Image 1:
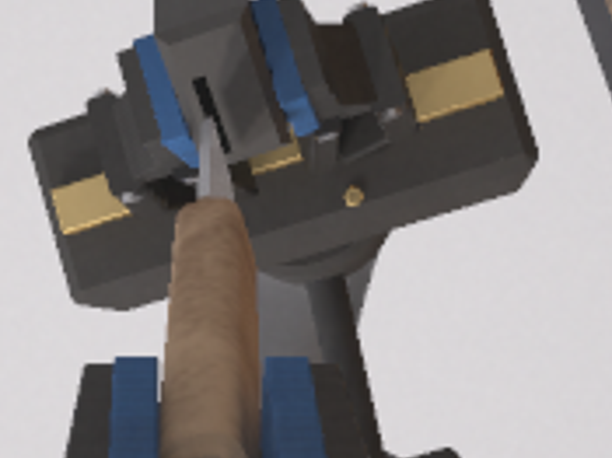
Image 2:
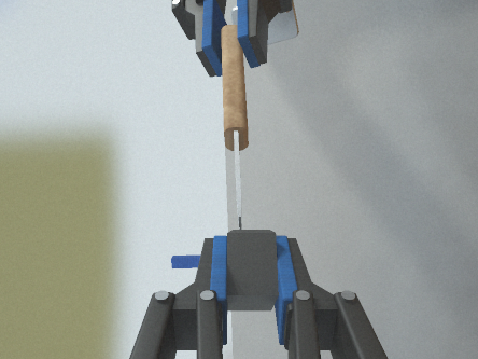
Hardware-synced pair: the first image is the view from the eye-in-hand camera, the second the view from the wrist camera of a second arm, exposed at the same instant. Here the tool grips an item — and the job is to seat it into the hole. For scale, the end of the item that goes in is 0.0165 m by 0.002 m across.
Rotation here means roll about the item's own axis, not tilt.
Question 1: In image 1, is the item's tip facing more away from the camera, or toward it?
away
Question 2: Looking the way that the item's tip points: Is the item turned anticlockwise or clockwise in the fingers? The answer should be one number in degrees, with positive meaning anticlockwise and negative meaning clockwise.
+17
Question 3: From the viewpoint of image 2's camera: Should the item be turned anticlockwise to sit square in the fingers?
yes
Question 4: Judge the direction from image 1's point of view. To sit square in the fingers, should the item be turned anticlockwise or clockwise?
clockwise
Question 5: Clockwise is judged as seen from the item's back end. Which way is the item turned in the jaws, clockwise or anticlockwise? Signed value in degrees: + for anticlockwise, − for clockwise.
+17
